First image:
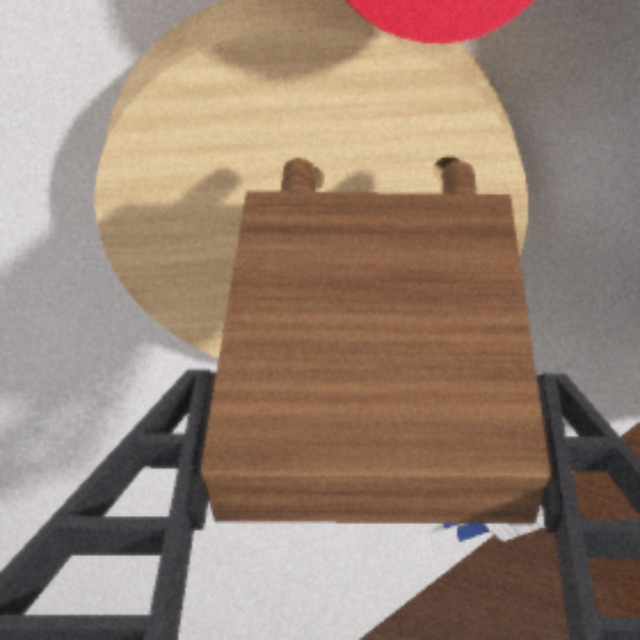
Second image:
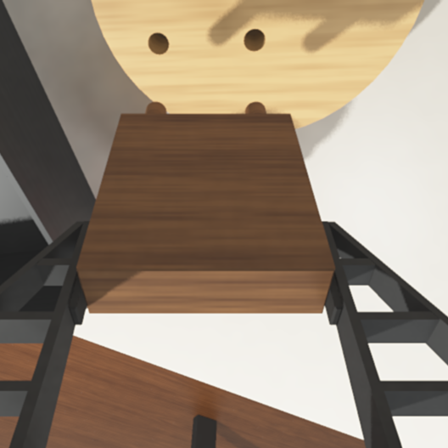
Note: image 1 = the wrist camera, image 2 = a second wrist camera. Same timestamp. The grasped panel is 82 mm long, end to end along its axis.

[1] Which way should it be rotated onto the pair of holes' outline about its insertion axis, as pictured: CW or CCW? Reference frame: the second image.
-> CCW

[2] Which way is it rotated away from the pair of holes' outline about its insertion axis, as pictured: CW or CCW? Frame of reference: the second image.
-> CW

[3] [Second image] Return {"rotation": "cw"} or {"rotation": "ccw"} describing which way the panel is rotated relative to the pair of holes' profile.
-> {"rotation": "cw"}

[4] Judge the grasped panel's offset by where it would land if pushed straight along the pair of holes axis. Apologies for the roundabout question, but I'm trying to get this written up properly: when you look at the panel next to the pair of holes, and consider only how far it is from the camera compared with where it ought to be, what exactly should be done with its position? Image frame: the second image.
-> Move it closer to the camera

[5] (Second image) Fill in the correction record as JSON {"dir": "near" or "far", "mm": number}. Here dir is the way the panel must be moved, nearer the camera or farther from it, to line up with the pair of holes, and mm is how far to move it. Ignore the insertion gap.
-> {"dir": "near", "mm": 14.7}

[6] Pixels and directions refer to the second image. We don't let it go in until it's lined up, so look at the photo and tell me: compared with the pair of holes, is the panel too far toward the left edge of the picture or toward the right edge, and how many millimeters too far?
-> Toward the right edge, 3.1 mm

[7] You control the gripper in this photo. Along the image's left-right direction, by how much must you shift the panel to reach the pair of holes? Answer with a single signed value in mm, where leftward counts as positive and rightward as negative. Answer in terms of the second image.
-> +3.1 mm

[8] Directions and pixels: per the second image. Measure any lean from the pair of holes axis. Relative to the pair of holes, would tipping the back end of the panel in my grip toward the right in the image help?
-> No

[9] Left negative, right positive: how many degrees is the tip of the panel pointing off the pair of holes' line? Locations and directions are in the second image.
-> -3.2°

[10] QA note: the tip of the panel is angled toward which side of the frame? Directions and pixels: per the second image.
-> Left

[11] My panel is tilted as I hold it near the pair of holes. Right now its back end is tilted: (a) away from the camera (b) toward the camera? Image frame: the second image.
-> b
